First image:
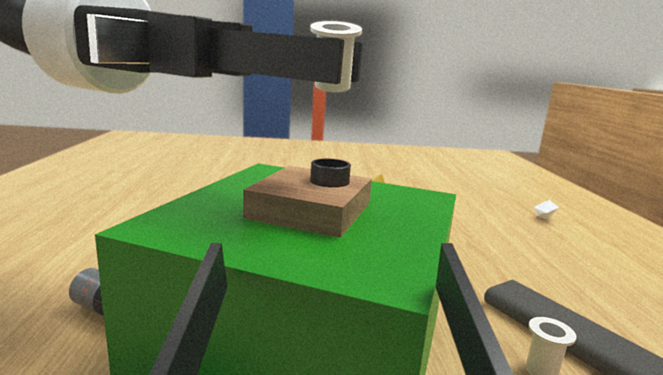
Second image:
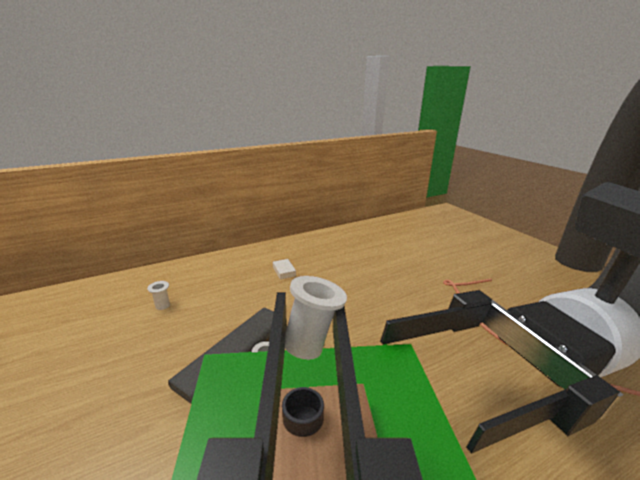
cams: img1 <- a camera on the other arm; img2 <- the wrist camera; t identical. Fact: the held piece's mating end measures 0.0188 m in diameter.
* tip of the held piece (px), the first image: [332, 85]
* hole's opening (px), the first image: [331, 162]
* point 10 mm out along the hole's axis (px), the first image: [332, 145]
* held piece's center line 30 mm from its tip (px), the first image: [336, 27]
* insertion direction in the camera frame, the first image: [-0.06, 0.95, 0.30]
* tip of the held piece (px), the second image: [302, 345]
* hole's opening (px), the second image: [303, 403]
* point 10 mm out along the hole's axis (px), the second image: [302, 390]
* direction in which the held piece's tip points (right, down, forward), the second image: [-0.25, 0.91, 0.35]
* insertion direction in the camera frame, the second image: [0.00, 0.89, 0.46]
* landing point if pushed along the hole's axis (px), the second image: [303, 406]
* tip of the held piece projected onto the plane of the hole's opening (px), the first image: [327, 162]

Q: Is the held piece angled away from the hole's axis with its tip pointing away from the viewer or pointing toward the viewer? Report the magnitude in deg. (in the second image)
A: toward, 6°

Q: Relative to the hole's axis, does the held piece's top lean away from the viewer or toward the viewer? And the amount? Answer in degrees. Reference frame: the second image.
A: away, 6°

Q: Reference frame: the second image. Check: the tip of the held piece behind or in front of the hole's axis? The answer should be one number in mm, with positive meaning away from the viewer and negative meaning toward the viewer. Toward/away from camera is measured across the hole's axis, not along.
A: -1.9

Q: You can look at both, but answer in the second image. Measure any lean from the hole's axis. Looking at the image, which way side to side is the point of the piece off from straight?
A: Left
